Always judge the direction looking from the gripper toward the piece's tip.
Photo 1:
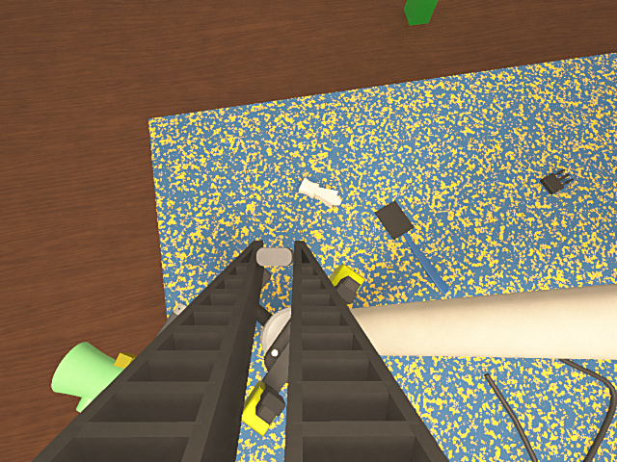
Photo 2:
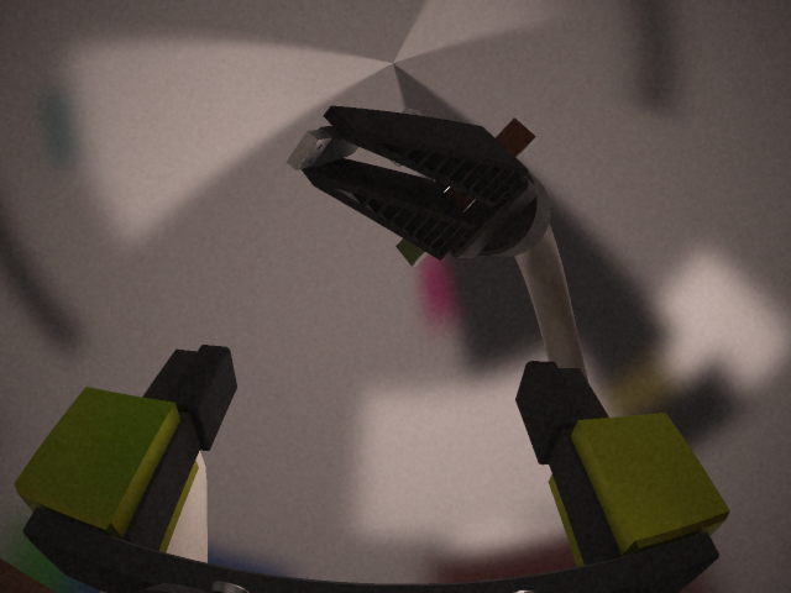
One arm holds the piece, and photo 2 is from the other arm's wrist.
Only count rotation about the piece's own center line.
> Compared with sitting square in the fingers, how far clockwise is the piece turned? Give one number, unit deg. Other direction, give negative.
0
